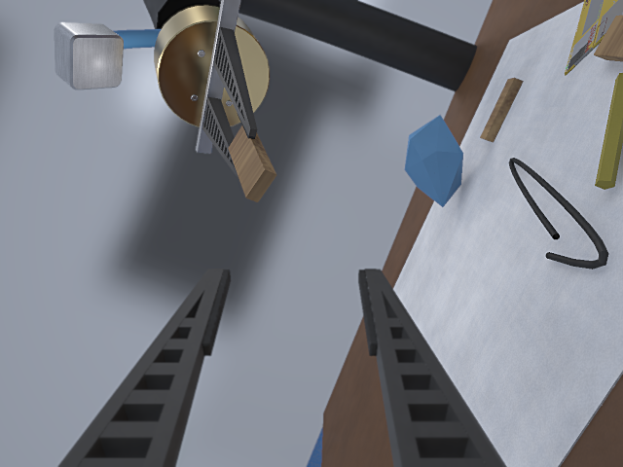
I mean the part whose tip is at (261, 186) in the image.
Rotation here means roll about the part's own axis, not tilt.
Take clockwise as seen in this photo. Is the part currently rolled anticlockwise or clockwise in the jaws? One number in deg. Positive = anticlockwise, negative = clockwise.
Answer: -19
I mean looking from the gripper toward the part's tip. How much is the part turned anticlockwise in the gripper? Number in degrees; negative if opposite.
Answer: 19
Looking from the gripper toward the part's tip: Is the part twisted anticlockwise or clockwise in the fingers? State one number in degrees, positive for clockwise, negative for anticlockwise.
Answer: -19
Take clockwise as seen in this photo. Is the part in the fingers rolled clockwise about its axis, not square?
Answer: Yes
